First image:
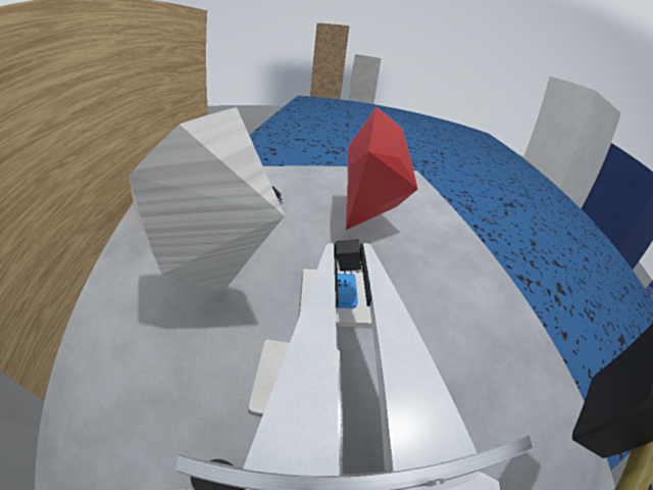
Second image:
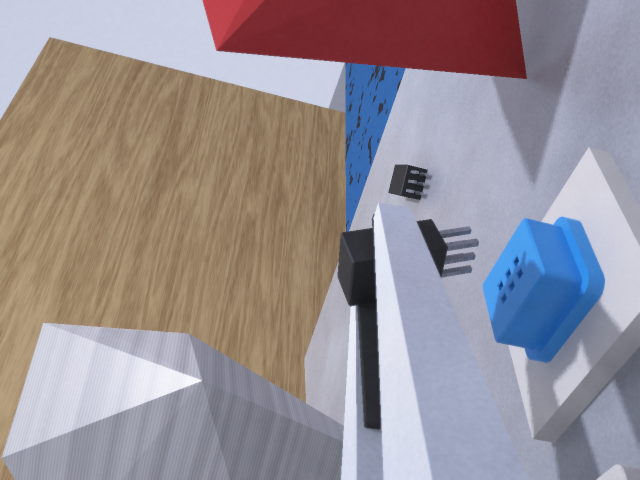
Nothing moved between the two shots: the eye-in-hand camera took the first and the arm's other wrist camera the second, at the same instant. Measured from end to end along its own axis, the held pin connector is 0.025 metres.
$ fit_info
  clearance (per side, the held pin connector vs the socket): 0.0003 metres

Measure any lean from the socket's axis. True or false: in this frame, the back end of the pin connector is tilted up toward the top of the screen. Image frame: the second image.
False
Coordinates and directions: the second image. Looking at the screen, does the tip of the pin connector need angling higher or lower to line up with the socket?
Lower
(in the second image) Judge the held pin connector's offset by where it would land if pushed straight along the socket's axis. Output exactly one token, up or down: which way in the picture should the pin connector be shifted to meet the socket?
down
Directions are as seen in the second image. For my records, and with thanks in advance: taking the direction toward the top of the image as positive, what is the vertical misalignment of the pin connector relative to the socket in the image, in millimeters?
+4.1 mm
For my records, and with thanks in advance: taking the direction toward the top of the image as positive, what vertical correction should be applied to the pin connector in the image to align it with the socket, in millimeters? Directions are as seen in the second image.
-4.1 mm
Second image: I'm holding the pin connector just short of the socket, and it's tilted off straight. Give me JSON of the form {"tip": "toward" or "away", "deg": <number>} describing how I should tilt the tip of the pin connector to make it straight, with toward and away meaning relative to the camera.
{"tip": "toward", "deg": 3}
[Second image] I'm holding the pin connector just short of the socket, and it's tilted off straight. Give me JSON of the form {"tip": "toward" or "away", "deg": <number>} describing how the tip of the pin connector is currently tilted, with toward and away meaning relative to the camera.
{"tip": "away", "deg": 3}
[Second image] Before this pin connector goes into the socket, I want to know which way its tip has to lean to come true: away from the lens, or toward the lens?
Toward the lens
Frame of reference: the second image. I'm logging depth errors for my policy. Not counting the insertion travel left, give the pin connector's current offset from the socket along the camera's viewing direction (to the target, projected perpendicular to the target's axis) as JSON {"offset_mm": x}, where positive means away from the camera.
{"offset_mm": -3.2}
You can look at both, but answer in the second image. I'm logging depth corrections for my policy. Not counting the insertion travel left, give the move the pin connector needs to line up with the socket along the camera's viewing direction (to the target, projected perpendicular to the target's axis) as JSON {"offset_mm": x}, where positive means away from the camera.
{"offset_mm": 3.2}
